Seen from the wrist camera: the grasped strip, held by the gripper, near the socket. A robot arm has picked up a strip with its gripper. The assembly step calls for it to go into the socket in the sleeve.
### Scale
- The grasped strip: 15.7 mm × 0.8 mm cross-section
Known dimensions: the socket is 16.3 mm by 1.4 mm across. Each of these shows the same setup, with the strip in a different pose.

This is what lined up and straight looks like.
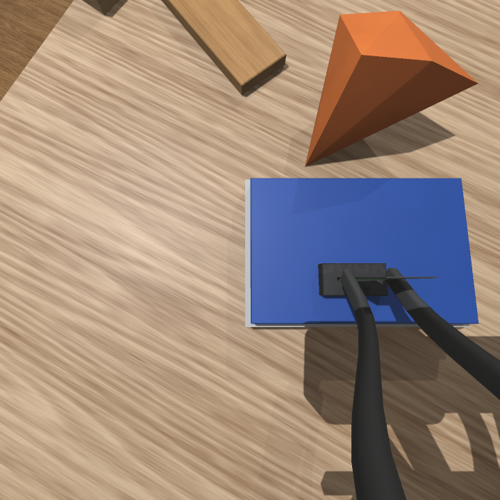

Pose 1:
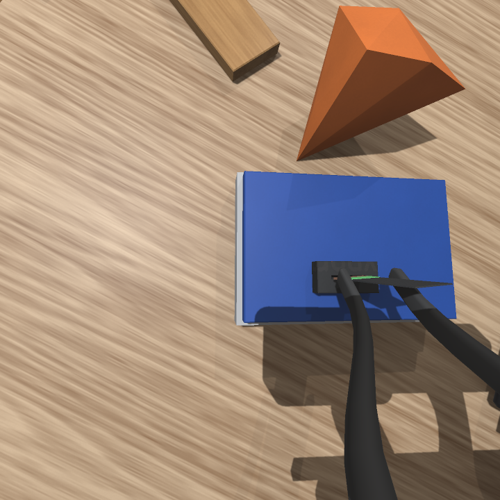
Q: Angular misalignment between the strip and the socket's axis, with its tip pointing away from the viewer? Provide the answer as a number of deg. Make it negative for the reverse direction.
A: -11
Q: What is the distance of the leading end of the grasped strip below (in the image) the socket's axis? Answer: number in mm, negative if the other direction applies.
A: 0.1
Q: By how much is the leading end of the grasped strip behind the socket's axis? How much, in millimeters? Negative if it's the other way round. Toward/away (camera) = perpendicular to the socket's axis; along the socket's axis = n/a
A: -1.7
